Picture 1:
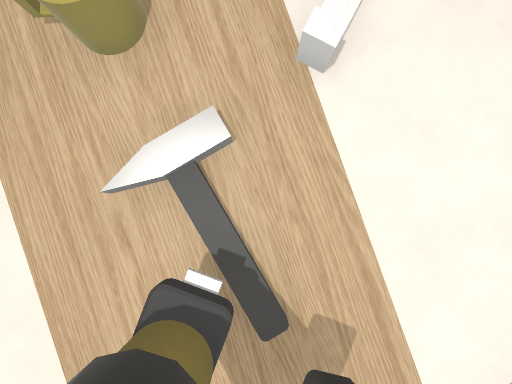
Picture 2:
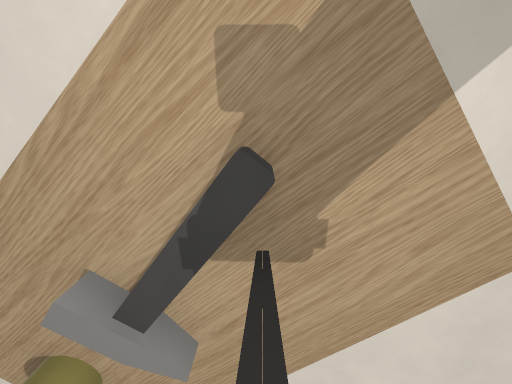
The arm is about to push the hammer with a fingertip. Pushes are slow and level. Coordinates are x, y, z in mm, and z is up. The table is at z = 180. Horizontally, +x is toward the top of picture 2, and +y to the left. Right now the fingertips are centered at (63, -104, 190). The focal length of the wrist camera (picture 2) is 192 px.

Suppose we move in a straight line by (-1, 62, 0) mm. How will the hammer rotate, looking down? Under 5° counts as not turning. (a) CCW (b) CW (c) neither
a
